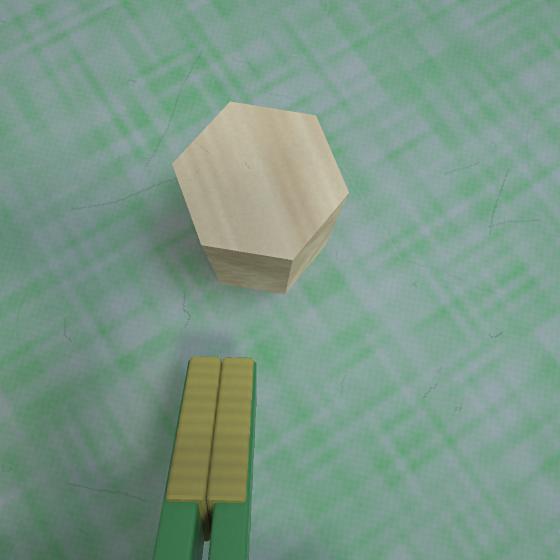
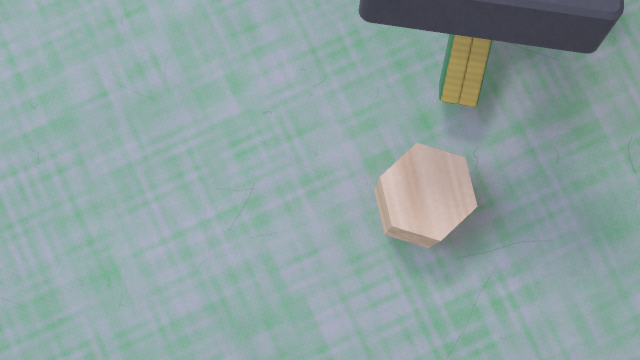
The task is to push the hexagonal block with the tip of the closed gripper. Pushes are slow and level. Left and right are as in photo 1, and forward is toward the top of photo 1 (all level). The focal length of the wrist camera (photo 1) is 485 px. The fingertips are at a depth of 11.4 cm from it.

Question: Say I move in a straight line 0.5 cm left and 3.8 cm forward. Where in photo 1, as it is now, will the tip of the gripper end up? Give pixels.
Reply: [205, 226]

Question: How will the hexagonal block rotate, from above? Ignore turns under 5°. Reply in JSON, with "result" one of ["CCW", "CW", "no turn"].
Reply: {"result": "CW"}
